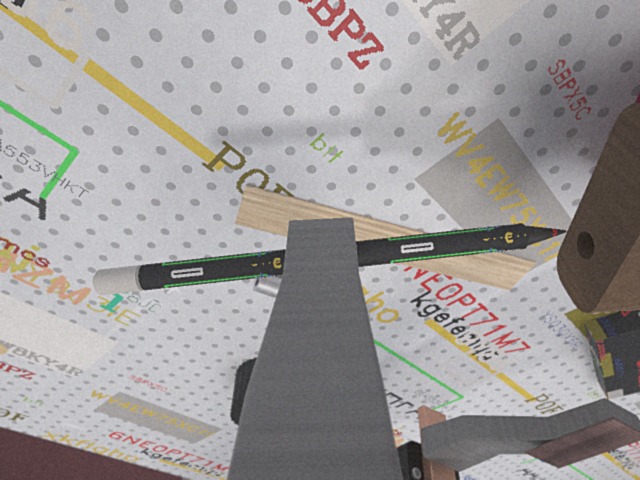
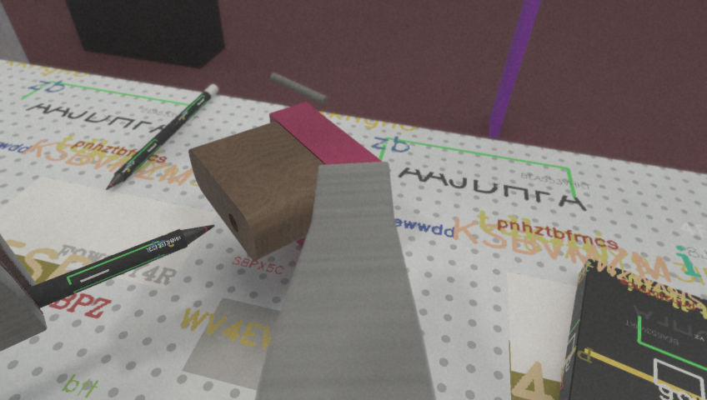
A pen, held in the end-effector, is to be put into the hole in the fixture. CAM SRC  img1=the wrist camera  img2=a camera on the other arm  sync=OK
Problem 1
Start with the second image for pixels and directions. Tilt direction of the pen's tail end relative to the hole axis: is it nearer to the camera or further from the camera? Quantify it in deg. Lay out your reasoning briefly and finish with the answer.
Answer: If it were straight, the pen would be seen about 79° from end-on
It's seen about 77° from end-on
Its tail end leans 79 - 77 = 2° nearer to the camera, so its leading end points further from the camera
Answer: nearer, 2°
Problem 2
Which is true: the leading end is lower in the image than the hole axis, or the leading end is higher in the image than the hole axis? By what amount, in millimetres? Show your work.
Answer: Leading end at [214, 225], hole at [233, 222]
Gap along the axis ≈ 6.7 mm
Pushed straight in, it lands at [229, 219]
Its miss has a component of 4.9 px toward the top of the picture
Scale that way ≈ 2.32 px/mm
Offset = 4.9 / 2.32 = 2.1 mm
Answer: higher, 2.1 mm
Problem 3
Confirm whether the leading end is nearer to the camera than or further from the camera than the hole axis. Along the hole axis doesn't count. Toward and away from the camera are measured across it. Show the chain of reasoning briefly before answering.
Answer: The second image: leading end at [214, 225], hole at [233, 222]
The first image: leading end at [565, 231], hole at [585, 245]
Let g be the gap along the axis, d the offset away from the second image's camera, and s the offset downward in the second image
s ≈ -2.1 mm
In the second image it looks 7.6 mm out along the axis: 0.97 g + 0.22 d = 7.6
In the first image it looks -4.8 mm across the axis (down is positive): -1.0 d - 0.01 s = -4.8
Solving: g = 6.7 mm, d = 4.8 mm
Answer: further
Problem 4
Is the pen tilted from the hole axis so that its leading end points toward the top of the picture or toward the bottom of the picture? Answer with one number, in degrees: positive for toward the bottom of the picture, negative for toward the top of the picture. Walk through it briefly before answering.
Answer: Leading end at [214, 225]
50 mm back along its center line: [86, 276]
If it were straight, that would be at [87, 278]
The difference has a component of 2.2 px toward the top of the picture
At about 2.69 px/mm, that's 2.2 / 2.69 = 0.8 mm
Its tail end leans asin(0.8 / 50) = 1° that way, so its leading end points toward the bottom of the picture
Answer: 1
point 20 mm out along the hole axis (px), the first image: [521, 249]
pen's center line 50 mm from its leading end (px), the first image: [406, 248]
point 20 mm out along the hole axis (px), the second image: [187, 242]
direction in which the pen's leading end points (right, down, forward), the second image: [0.78, -0.35, 0.51]
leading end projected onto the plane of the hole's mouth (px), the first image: [587, 229]
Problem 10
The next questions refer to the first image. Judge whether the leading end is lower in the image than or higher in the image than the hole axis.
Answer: higher
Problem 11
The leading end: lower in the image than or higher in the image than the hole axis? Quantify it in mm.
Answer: higher, 4.8 mm
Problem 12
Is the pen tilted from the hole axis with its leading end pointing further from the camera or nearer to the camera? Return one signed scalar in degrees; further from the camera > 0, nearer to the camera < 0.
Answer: 1
